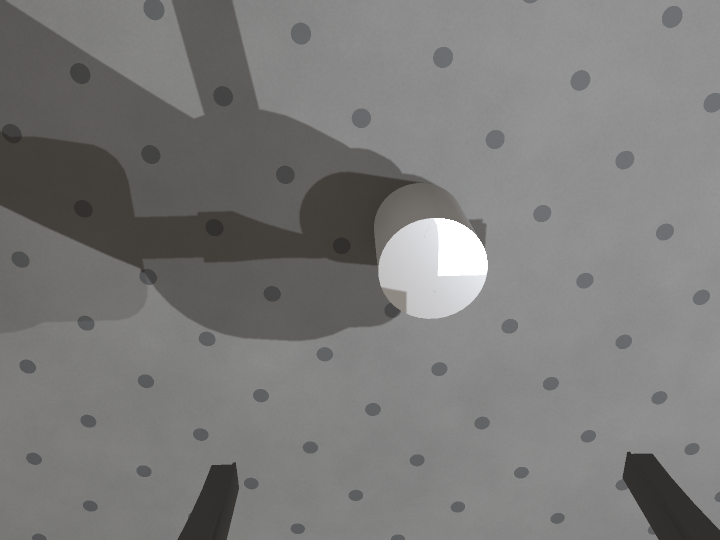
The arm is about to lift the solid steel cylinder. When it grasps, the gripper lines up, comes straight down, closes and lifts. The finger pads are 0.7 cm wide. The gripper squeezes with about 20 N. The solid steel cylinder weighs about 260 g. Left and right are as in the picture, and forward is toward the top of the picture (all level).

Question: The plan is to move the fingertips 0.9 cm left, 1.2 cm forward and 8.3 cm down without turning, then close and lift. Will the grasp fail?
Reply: No
